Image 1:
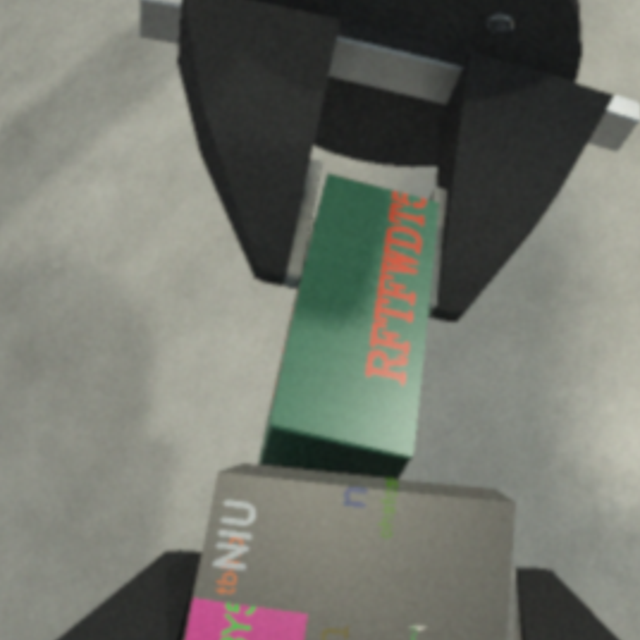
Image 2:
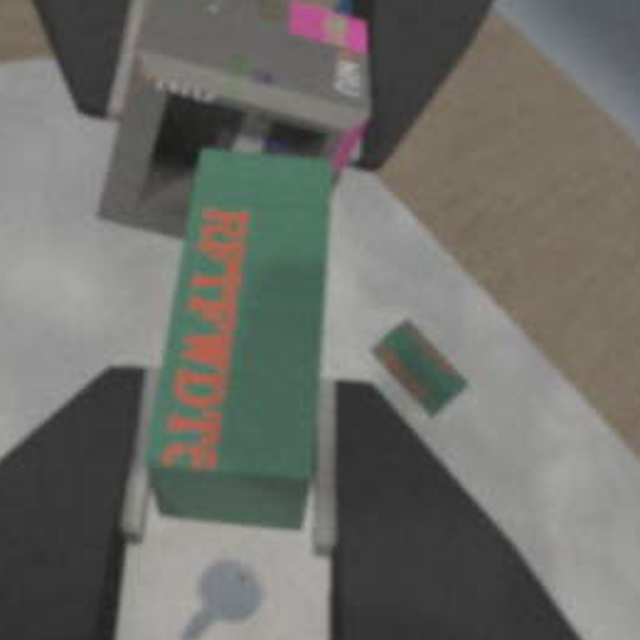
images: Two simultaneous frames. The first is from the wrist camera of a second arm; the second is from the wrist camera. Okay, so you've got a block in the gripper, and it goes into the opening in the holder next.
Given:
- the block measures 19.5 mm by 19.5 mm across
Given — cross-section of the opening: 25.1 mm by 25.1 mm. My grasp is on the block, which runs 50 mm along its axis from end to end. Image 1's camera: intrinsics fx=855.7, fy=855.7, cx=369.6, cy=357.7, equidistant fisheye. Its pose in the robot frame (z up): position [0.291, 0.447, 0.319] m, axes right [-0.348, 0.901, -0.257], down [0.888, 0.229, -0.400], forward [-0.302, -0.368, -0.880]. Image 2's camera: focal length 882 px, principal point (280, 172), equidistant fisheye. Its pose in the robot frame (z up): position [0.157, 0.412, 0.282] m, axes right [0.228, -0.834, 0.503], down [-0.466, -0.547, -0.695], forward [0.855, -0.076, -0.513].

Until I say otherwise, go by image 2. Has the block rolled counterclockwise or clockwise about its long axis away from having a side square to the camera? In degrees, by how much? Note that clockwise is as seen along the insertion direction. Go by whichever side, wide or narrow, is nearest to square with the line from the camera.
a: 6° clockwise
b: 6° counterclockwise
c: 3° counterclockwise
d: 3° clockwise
c

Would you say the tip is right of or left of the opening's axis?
right

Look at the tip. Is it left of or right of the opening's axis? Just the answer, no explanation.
right

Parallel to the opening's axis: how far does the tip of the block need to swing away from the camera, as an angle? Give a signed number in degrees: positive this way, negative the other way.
+7

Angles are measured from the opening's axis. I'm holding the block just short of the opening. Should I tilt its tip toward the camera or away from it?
Away from the camera.

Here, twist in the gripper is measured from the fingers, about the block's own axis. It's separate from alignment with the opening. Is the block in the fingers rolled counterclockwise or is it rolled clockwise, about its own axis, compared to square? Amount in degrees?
0°

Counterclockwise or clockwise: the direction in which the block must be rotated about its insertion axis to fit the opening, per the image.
clockwise
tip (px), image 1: (327, 474)
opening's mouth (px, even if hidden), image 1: (367, 512)
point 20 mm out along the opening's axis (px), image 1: (383, 385)
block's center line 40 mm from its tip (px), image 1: (363, 265)
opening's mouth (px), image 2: (228, 171)
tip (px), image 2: (265, 195)
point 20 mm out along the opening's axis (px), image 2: (215, 264)
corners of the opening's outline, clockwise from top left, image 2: (169, 90), (329, 134), (280, 242), (136, 205)
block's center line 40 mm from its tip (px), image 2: (237, 431)
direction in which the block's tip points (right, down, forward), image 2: [0.08, -0.75, 0.66]
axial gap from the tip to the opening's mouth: 4.5 mm
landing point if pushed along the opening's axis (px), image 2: (267, 175)
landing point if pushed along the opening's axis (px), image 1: (323, 504)

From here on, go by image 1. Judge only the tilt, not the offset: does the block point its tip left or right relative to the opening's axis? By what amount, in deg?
left, 1°

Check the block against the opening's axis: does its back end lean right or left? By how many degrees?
right, 1°
